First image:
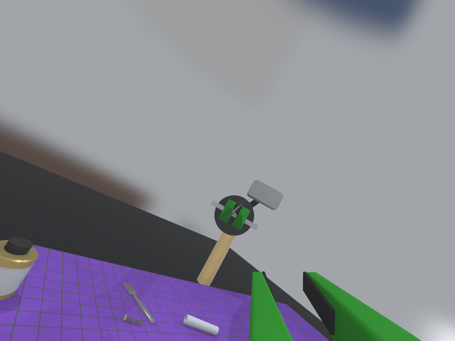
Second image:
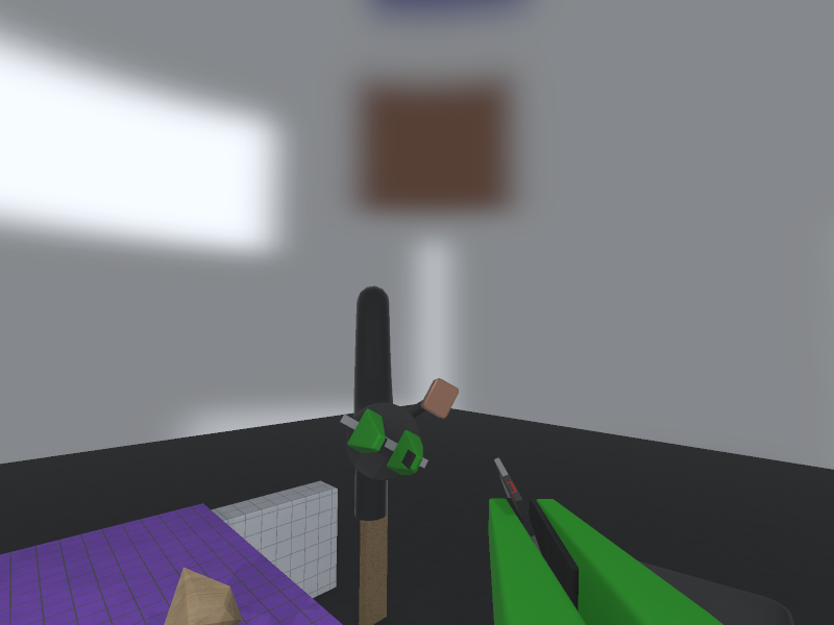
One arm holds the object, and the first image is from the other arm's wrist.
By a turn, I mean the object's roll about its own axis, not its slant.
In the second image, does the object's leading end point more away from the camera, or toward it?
away
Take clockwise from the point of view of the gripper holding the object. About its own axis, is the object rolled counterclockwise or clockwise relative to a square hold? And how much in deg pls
20° counterclockwise
